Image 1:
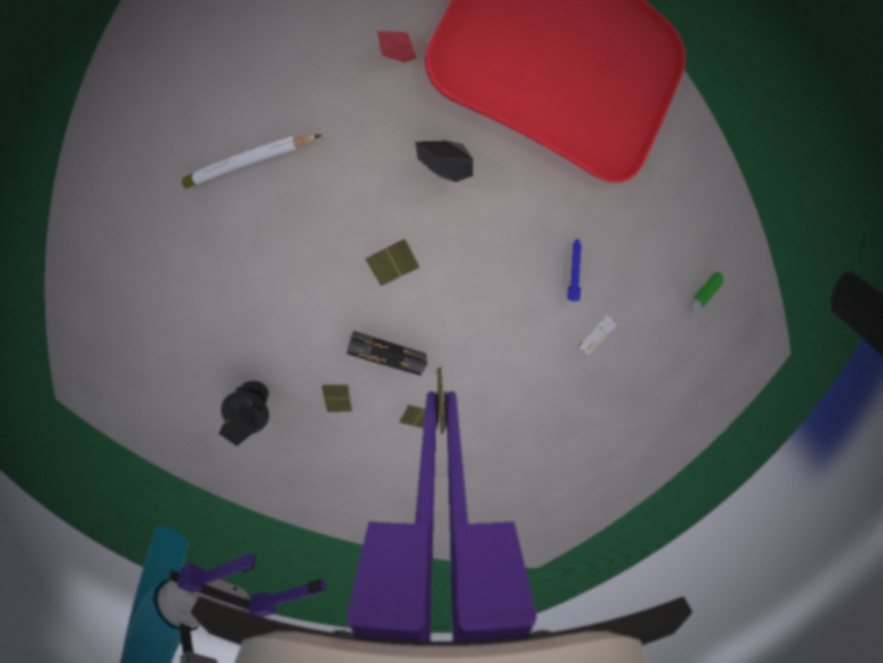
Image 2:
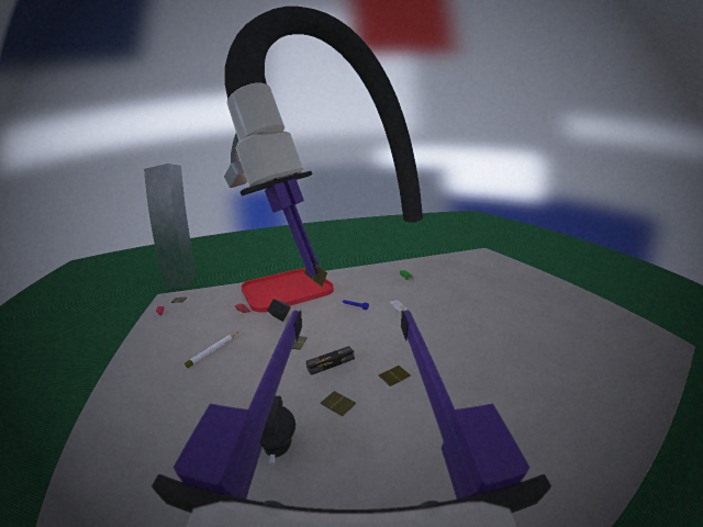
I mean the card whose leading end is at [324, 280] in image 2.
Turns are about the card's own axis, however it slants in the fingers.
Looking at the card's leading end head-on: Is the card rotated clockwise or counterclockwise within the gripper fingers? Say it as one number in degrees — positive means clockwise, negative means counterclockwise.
+4.1
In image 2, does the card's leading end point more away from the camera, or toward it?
Toward
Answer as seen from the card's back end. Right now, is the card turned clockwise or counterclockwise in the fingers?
Counterclockwise
